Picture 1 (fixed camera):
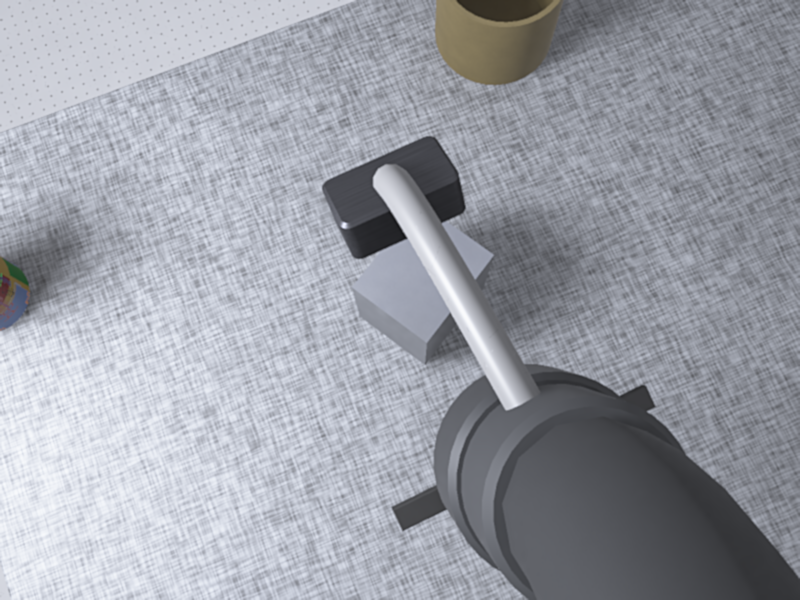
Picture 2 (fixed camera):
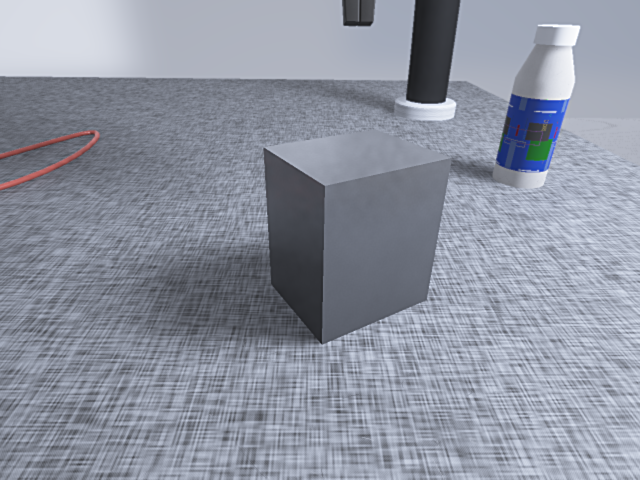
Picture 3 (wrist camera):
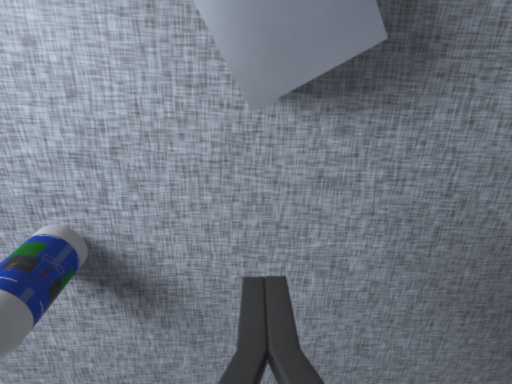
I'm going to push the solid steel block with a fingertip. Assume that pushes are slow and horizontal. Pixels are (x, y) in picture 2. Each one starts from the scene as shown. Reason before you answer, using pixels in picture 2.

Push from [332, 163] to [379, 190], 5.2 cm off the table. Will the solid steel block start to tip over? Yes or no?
Center of mass: [350, 228]
The push is 5.2 cm up, and the edge of the base is 3.3 cm past the center of mass.
Tipping takes table friction over about 0.6, and most tables have less.
Answer: No

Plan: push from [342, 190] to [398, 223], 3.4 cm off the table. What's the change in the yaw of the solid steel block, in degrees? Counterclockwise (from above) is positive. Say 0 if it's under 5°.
Center of mass: [350, 228]
Looking along the push, its line passes 3.4 cm left of the center of mass.
Pushing on the left turns it clockwise.
Answer: -30
